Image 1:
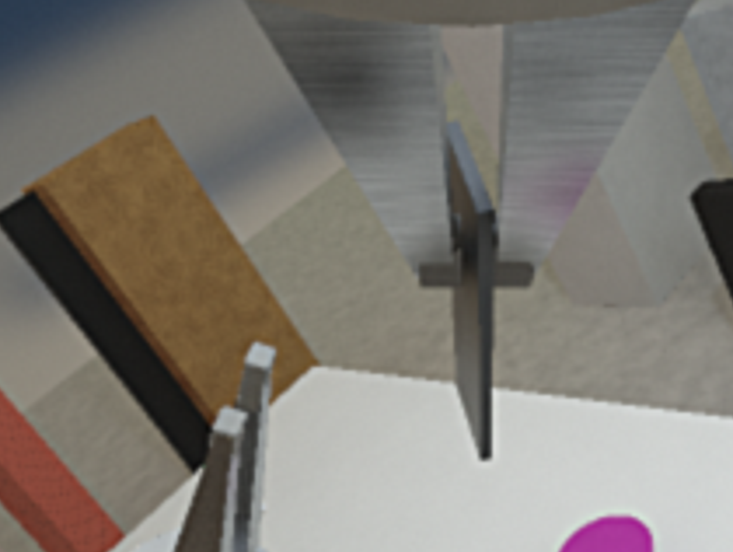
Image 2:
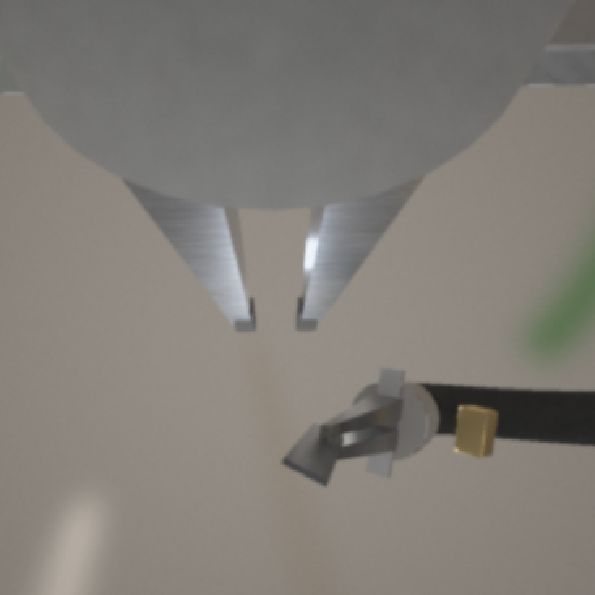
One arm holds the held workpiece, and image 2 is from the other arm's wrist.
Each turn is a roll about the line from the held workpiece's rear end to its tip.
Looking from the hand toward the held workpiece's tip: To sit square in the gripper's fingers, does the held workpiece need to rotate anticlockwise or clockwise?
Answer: Clockwise
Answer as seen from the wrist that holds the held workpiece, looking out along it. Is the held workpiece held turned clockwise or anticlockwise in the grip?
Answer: Anticlockwise
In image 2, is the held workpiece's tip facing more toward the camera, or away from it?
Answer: Toward
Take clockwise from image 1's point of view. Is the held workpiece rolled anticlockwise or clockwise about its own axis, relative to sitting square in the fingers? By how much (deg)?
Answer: Anticlockwise, 15.6°
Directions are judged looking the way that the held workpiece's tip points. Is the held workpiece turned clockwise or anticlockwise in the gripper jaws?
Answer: Anticlockwise
